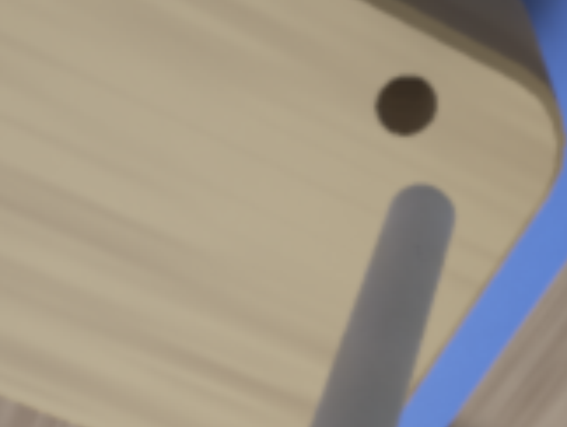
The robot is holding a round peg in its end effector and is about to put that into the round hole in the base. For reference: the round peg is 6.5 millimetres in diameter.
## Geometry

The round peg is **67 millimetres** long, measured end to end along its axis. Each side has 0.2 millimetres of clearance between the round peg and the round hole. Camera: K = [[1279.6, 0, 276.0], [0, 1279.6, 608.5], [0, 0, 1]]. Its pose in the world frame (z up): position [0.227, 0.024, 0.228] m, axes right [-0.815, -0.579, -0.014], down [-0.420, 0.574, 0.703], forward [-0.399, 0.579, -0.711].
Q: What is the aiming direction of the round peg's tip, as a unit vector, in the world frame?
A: [-0.17, -0.13, -0.98]
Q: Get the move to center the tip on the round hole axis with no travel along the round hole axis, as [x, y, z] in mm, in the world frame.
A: [0.0, 0.0, 0.0]
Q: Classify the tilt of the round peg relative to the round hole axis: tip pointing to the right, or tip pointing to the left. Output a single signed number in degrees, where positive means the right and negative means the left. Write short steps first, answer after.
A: Tip at [421, 216]
30 mm back along its center line: [363, 397]
If it were straight, that would be at [447, 400]
The difference has a component of 82.1 px to the left
At about 12.72 px/mm, that's 82.1 / 12.72 = 6.5 mm
Its back end leans asin(6.5 / 30) = 13° that way, so its tip points to the right
So: 13
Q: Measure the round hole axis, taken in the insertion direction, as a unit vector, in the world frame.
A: [0.00, 0.00, -1.00]
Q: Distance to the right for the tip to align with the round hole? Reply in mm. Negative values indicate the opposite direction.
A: 0.0
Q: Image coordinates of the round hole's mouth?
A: [406, 105]
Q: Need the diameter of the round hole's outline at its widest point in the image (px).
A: 64 px
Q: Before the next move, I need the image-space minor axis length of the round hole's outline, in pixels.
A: 60 px
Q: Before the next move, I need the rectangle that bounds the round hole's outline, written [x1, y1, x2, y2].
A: [375, 74, 437, 136]
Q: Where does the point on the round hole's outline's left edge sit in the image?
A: [375, 111]
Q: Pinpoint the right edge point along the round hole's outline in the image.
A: [437, 99]
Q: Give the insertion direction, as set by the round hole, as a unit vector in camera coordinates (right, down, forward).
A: [0.01, -0.70, 0.71]
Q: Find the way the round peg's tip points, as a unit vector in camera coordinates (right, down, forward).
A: [0.23, -0.69, 0.68]
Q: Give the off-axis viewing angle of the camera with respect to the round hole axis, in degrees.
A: 24°
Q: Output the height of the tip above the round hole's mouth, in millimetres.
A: 25.0 mm
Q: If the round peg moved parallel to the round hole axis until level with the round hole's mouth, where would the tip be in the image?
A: [406, 105]
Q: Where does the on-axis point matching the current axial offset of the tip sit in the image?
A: [421, 216]
